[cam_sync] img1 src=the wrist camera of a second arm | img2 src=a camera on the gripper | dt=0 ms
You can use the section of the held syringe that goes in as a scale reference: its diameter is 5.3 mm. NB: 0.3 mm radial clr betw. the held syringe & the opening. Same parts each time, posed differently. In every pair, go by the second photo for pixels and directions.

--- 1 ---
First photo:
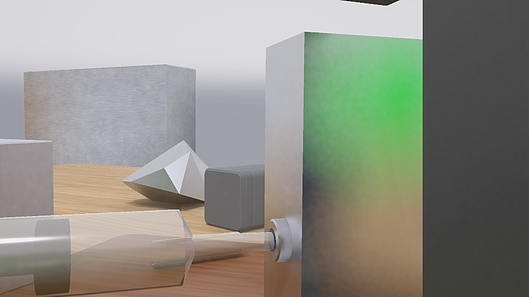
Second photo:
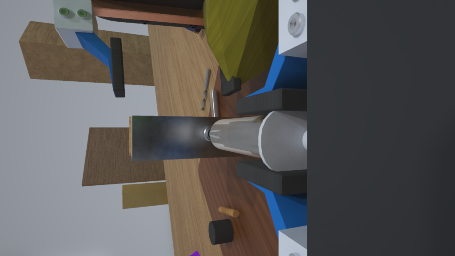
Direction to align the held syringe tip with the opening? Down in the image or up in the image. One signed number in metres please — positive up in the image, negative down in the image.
0.000

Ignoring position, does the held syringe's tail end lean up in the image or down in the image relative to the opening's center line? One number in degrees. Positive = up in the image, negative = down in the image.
0.0
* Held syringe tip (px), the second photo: (212, 133)
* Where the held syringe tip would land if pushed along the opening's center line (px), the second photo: (212, 133)
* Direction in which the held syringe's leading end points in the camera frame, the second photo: [-0.37, 0.00, 0.93]
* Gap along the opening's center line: 0.000 m

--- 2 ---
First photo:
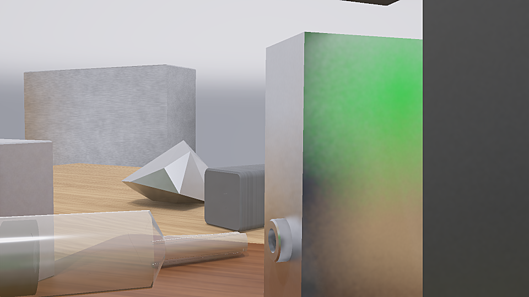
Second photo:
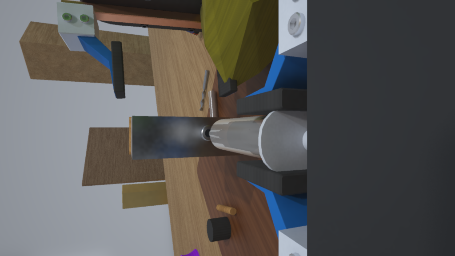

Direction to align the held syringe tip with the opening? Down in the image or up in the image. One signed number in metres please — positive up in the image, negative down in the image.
0.000

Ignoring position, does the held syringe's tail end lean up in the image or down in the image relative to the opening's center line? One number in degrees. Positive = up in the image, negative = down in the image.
-0.1
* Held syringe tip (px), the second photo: (212, 133)
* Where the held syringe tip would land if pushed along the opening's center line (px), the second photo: (209, 133)
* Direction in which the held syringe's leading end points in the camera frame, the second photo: [-0.37, 0.00, 0.93]
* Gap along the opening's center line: 0.007 m

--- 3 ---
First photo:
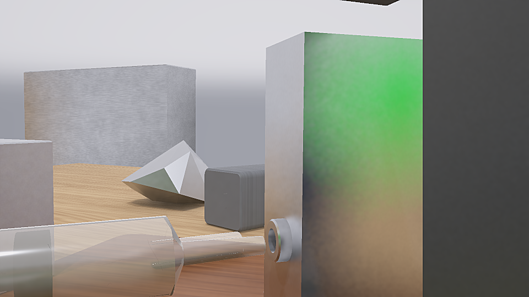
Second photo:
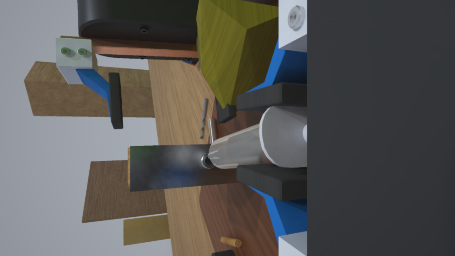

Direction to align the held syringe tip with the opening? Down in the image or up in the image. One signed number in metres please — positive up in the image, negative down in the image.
-0.003

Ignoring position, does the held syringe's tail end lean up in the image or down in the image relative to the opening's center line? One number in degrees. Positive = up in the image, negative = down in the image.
2.9
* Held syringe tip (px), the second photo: (210, 155)
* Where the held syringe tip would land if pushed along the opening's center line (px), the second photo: (209, 156)
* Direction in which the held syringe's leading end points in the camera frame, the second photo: [-0.38, 0.17, 0.91]
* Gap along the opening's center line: 0.003 m

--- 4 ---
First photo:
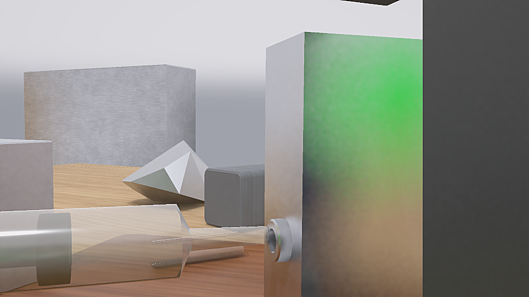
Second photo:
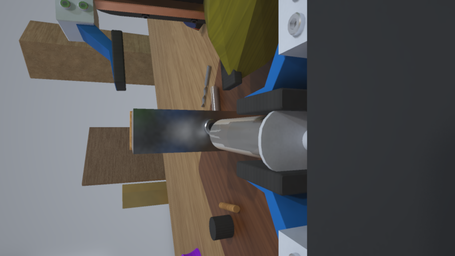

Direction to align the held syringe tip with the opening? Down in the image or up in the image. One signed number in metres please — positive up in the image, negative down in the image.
0.004

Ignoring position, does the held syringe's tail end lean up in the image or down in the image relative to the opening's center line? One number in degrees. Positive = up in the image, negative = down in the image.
0.0
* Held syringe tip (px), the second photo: (212, 133)
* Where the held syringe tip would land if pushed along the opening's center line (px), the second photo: (212, 133)
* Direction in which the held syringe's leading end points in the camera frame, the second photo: [-0.37, 0.00, 0.93]
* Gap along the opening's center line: 0.000 m
